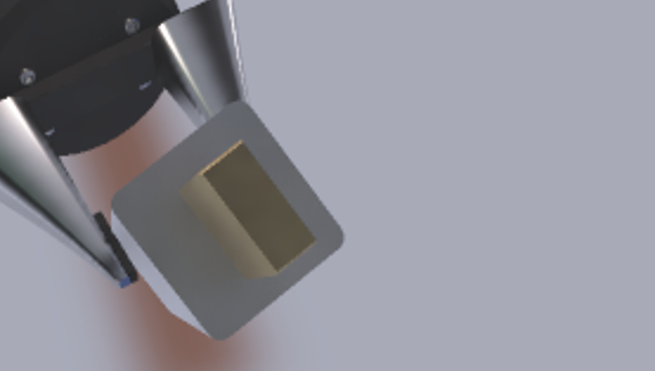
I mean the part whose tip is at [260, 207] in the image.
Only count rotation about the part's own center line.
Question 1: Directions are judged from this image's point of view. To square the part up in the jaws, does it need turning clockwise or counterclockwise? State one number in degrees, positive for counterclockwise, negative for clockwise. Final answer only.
-11

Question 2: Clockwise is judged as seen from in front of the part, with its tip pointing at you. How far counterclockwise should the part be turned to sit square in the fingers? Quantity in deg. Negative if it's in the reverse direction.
-11

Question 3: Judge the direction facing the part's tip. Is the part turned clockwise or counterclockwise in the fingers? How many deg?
11° counterclockwise

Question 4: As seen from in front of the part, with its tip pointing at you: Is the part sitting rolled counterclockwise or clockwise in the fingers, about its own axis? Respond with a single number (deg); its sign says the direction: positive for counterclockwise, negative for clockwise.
11
